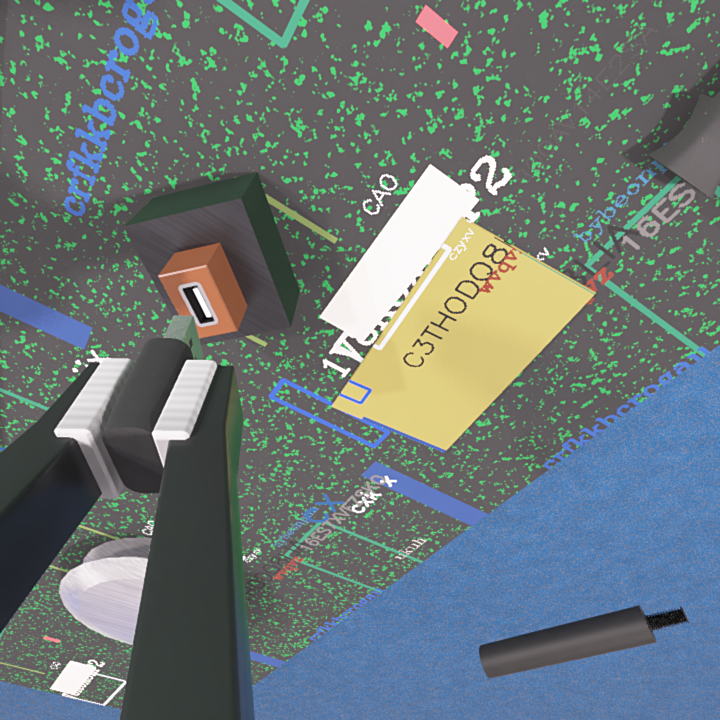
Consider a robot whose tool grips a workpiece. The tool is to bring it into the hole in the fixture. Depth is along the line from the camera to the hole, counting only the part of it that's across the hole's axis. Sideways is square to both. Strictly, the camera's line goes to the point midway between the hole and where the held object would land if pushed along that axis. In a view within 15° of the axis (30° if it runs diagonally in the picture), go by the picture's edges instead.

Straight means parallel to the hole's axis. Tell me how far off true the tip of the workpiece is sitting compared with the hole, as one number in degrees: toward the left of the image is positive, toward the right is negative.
4°
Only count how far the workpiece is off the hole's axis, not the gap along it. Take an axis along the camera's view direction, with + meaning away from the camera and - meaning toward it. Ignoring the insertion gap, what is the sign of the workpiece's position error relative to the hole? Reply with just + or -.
-
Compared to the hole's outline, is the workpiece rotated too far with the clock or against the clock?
with
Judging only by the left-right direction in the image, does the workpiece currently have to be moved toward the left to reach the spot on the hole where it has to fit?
Yes
